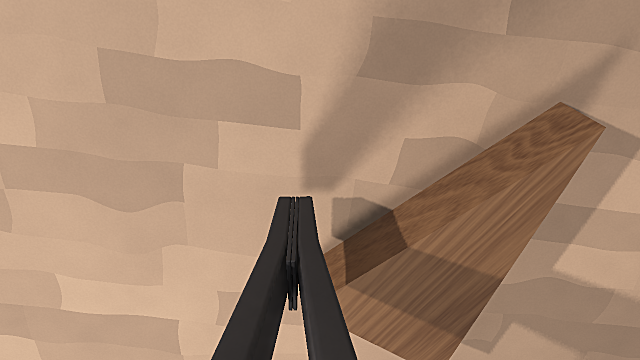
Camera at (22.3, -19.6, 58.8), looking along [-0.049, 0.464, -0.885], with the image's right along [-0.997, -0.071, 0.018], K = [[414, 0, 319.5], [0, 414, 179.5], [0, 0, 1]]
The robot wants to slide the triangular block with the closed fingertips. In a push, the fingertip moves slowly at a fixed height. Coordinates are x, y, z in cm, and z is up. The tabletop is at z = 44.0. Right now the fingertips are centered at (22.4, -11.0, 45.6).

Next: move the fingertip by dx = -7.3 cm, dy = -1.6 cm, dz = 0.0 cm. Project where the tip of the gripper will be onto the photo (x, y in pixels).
(495, 191)

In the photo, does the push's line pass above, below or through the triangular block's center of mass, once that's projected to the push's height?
Above it

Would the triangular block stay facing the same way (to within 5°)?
No.

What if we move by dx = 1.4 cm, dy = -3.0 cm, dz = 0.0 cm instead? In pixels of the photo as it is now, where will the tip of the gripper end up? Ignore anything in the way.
(257, 142)

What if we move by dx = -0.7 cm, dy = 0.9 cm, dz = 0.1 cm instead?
(312, 239)

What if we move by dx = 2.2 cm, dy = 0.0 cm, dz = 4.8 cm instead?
(209, 311)

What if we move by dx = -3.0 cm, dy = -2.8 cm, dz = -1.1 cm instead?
(380, 144)
